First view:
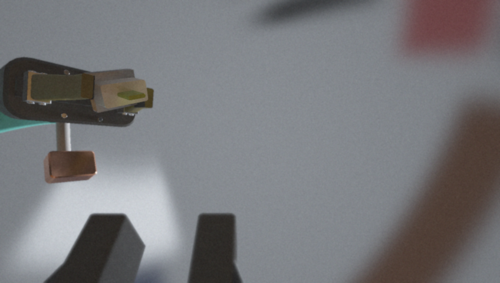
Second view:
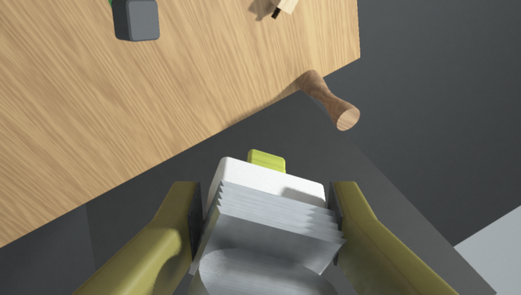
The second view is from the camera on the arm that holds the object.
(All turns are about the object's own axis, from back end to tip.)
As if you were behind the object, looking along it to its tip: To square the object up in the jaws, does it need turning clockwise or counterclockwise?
counterclockwise
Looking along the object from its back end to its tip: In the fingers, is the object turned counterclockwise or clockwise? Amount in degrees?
clockwise, 20°
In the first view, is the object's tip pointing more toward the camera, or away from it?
toward
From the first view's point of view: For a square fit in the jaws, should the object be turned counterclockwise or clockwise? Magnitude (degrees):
clockwise, 20°
